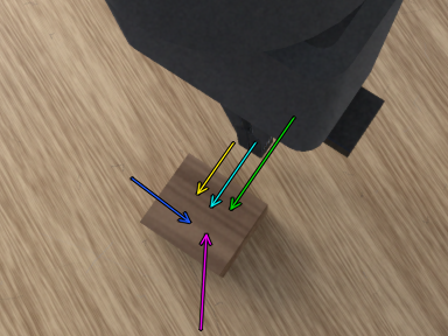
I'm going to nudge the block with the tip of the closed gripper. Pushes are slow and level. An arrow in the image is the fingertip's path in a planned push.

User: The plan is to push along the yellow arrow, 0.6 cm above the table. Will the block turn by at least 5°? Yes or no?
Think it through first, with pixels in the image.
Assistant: The push goes from [233, 142] to [198, 193].
In the image, it goes mostly down.
The center of mass is at [206, 217].
The push's line passes left of the center of mass.
Pushing down, left of the center of mass, turns it counterclockwise.
Answer: Yes
